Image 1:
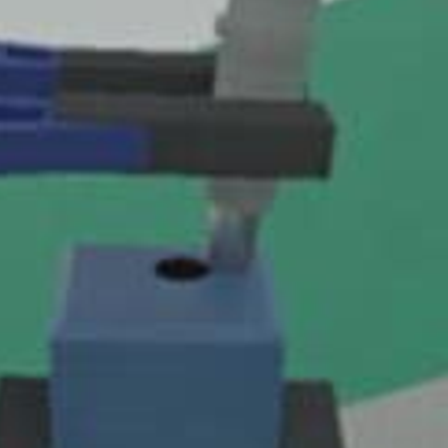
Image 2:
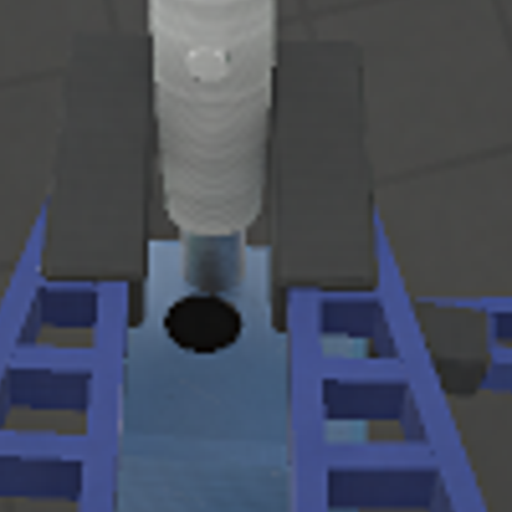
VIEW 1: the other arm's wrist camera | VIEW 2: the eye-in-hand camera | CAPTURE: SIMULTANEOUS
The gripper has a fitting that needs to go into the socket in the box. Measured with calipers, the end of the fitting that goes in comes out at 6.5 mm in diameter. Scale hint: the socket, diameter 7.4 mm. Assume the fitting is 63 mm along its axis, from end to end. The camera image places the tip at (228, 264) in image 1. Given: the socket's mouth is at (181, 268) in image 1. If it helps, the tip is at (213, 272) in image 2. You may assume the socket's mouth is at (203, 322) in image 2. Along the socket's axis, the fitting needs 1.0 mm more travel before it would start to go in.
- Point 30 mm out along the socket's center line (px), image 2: (213, 113)
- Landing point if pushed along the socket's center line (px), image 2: (213, 279)
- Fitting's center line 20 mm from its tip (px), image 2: (213, 119)
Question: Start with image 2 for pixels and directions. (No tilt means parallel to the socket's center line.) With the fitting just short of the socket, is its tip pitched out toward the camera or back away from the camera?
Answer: Out toward the camera
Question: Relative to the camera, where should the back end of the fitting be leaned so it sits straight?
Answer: Toward the camera
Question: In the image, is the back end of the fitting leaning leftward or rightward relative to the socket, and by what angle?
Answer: Leftward, 2°
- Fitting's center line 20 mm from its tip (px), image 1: (254, 117)
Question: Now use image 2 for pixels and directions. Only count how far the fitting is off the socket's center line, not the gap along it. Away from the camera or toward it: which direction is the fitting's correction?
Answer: Toward the camera.
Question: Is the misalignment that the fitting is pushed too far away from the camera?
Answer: Yes
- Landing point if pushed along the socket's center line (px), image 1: (227, 271)
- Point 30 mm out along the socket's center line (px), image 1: (187, 44)
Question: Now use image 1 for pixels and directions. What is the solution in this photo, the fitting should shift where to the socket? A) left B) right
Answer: A
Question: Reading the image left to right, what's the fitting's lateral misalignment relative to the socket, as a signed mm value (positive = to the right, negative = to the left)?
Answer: +5.9 mm
